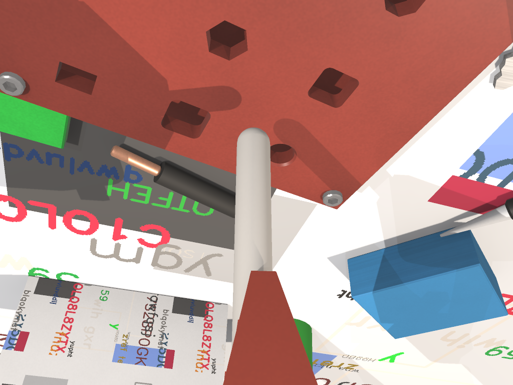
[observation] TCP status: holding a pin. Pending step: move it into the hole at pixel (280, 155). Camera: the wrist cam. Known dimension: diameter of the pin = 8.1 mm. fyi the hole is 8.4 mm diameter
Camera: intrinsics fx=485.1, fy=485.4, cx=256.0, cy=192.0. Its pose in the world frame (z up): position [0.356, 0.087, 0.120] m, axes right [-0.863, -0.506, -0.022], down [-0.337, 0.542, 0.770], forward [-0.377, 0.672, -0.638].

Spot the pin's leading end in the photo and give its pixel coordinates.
(253, 131)
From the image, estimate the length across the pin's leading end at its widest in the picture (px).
15
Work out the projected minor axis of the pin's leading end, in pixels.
9
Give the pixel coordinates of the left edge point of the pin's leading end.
(246, 131)
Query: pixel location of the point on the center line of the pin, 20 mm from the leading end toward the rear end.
(253, 201)
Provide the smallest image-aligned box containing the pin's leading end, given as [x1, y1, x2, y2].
[246, 126, 261, 135]
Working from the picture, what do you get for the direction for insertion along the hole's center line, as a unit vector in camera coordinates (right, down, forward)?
[0.02, -0.77, 0.64]
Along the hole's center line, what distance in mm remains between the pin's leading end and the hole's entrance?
11.7 mm
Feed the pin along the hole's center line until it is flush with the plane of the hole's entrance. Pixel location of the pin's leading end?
(254, 100)
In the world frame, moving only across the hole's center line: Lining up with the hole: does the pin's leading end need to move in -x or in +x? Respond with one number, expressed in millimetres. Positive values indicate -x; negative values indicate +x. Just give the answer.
16.9
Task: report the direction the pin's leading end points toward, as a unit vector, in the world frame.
[0.09, -0.12, -0.99]
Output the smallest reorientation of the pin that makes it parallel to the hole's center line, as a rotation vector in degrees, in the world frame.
[7, 5, 0]
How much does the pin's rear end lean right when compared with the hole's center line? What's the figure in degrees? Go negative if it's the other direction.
1.1
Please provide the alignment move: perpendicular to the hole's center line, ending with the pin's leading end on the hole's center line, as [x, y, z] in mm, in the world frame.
[-16.9, 13.9, 0.0]
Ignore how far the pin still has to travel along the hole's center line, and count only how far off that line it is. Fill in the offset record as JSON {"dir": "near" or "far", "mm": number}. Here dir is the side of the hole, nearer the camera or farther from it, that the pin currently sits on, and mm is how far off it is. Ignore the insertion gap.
{"dir": "near", "mm": 20.6}
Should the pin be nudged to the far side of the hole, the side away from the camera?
Yes
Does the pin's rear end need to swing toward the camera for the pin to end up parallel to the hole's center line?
yes
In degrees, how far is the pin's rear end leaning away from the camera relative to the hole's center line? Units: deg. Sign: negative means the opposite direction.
8.6
